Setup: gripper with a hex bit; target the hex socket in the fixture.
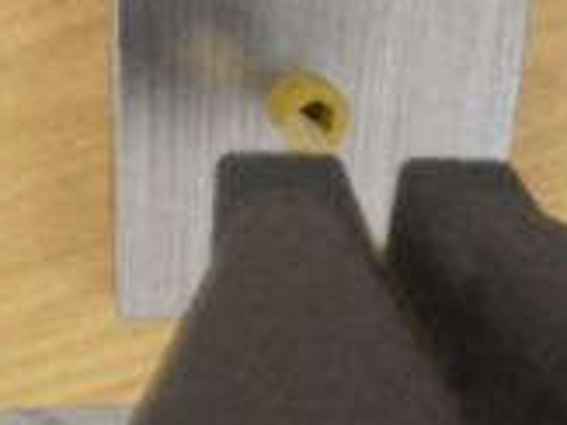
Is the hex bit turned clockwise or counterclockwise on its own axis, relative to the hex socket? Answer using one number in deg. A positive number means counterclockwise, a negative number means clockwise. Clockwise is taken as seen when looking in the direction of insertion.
0
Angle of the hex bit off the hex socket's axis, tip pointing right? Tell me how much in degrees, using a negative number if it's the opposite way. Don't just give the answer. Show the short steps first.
Tip at (297, 133)
10 mm back along its center line: (314, 170)
If it were straight, that would be at (325, 166)
The difference has a component of 10.0 px left
At about 10.12 px/mm, that's 10.0 / 10.12 = 1.0 mm
Its rear end leans asin(1.0 / 10) = 6° that way, so its tip points right
Answer: 6
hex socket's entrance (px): (316, 119)
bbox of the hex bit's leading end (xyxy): [278, 113, 317, 152]
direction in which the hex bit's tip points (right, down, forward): [0.00, -0.53, 0.85]
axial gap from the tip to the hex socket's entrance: 5.9 mm
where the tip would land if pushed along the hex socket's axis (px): (283, 117)
